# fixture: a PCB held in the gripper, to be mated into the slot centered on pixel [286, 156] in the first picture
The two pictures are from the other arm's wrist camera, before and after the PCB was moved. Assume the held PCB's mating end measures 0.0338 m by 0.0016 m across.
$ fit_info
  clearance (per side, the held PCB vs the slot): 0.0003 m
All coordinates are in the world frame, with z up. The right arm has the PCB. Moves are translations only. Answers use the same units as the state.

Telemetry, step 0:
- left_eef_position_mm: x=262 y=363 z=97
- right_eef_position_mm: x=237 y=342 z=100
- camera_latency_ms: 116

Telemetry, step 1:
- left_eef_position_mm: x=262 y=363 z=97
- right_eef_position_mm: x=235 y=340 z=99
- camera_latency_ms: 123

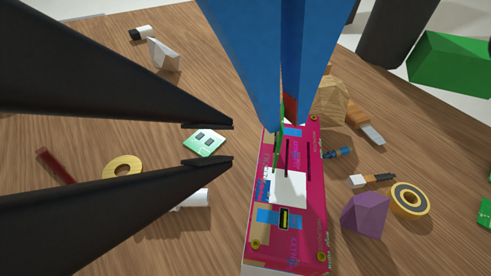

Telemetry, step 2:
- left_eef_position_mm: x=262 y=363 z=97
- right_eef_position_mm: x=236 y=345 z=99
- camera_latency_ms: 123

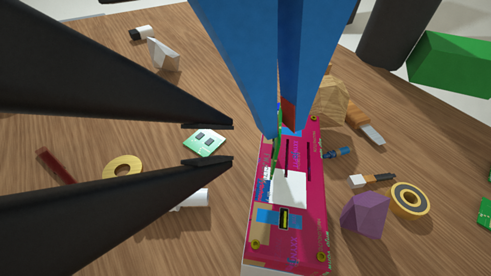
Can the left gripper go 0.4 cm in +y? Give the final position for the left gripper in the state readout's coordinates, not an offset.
x=262 y=367 z=97
